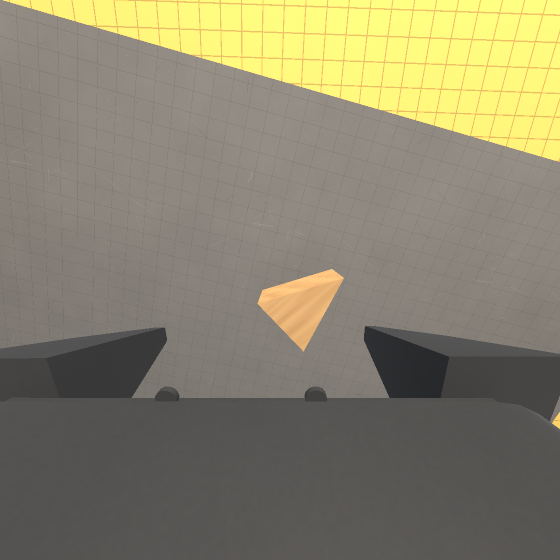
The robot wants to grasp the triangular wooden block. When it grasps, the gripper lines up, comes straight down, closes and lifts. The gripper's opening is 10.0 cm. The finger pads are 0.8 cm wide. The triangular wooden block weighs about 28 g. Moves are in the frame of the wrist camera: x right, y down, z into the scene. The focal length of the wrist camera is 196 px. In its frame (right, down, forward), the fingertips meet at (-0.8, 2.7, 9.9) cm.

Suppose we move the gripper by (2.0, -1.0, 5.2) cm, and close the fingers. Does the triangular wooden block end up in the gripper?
Yes.
